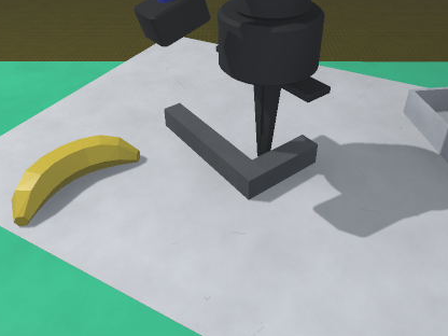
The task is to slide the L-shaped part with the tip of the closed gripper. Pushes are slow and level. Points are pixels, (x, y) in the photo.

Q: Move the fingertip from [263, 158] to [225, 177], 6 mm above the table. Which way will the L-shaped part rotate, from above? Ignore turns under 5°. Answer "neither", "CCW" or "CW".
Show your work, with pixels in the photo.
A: In the photo, it goes mostly left.
The center of mass is at [232, 150].
The push's line passes below the center of mass.
Pushing left, below the center of mass, turns it clockwise.
Answer: CW
